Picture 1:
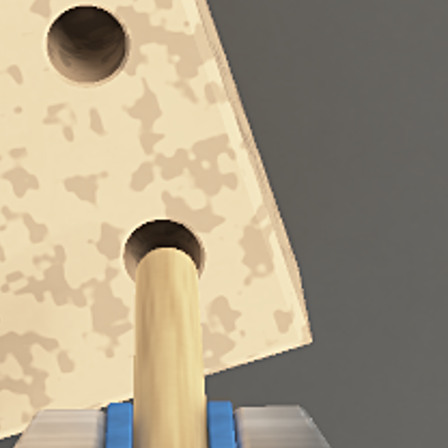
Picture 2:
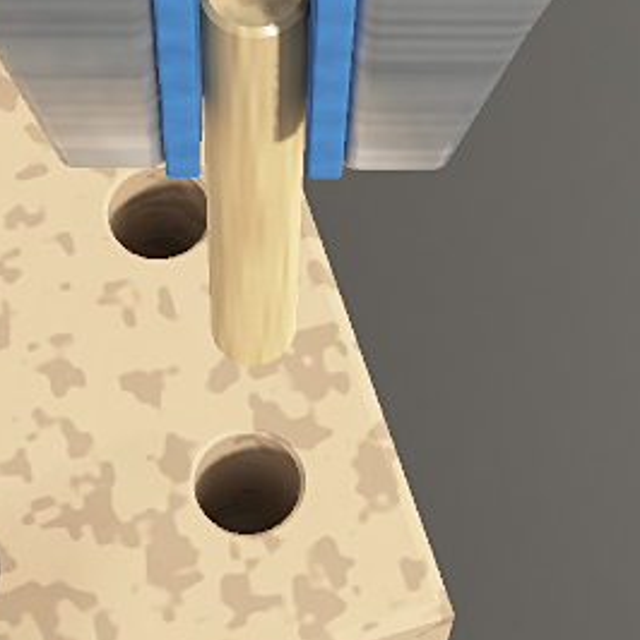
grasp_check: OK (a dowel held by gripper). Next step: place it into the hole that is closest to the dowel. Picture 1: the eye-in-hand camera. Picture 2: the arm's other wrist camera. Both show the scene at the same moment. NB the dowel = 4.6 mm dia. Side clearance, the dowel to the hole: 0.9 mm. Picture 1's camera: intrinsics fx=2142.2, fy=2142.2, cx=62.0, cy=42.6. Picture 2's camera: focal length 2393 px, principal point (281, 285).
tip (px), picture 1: (166, 275)
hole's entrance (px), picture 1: (162, 257)
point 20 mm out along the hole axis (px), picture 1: (164, 353)
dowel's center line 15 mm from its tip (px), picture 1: (168, 354)
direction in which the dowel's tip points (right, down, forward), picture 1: [0.04, -0.25, 0.97]
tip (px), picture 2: (253, 328)
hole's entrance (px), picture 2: (247, 482)
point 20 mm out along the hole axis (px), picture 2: (247, 352)
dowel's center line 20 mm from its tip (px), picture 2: (254, 160)
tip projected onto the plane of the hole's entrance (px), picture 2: (252, 421)
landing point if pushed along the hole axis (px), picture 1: (165, 212)

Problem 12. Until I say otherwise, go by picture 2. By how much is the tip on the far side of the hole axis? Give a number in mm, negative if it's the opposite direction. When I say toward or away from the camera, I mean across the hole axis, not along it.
+3.8

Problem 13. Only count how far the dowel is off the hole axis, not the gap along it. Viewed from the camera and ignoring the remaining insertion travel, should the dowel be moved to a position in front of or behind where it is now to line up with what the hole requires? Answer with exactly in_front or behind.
in_front

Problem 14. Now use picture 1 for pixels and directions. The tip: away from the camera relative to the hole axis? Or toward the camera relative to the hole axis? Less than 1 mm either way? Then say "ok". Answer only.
toward

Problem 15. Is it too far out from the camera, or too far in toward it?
Too far in toward the camera, 3.8 mm.
